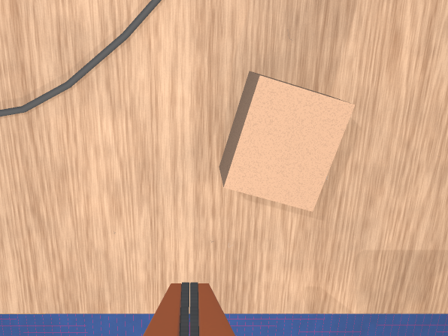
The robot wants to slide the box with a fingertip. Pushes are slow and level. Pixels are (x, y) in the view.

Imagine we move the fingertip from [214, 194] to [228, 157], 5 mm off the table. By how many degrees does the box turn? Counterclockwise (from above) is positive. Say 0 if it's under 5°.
-10
